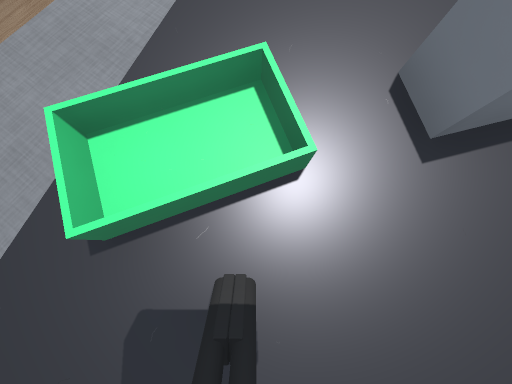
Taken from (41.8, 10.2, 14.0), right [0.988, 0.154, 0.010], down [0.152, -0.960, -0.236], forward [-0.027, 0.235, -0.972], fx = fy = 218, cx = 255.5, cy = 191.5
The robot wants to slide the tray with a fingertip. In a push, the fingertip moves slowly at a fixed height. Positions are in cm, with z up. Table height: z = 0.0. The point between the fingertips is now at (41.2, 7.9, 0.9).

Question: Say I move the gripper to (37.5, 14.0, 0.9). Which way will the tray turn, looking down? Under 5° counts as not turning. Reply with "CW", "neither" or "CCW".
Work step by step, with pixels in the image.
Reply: The push goes from (235, 286) to (195, 172).
In the image, it goes mostly up.
The center of mass is at (188, 143).
The push's line passes through the center of mass.
Pushing up, through the center of mass, slides it with almost no turn.
Answer: neither

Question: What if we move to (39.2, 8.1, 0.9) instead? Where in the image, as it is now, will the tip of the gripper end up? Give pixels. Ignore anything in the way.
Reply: (201, 276)

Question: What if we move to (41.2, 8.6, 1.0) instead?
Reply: (237, 272)
